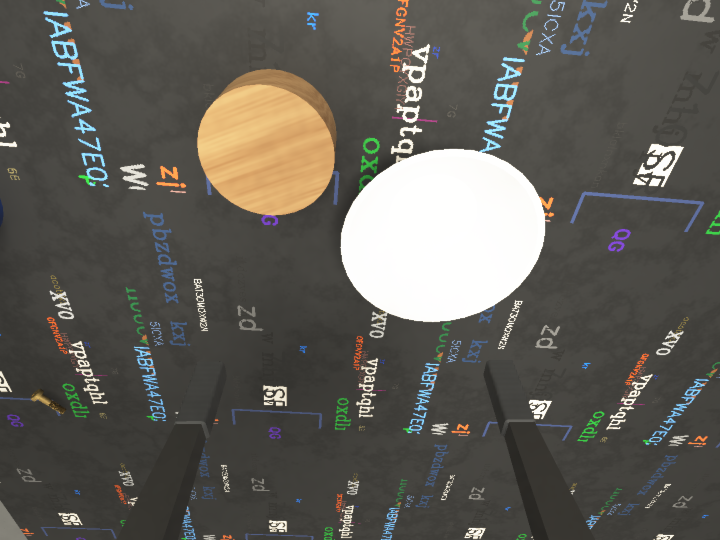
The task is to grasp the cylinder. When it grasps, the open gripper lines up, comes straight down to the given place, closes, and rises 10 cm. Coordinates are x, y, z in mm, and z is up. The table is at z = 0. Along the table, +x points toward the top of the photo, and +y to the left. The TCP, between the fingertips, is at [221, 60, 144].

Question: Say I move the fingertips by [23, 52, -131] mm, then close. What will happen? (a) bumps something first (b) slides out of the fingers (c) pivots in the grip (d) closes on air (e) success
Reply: a

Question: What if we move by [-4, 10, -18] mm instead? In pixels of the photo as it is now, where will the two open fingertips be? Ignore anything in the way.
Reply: [210, 337] and [441, 336]

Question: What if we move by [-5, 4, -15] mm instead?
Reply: [227, 343] and [461, 342]

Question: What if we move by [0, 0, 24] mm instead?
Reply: [204, 439] and [505, 437]

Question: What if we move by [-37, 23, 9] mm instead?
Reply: [169, 466] and [405, 464]

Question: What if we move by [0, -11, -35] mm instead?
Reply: [278, 296] and [493, 295]

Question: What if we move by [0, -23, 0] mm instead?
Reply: [301, 368] and [558, 367]

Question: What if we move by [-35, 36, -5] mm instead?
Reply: [143, 425] and [363, 424]

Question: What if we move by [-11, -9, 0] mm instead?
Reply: [261, 393] and [507, 392]
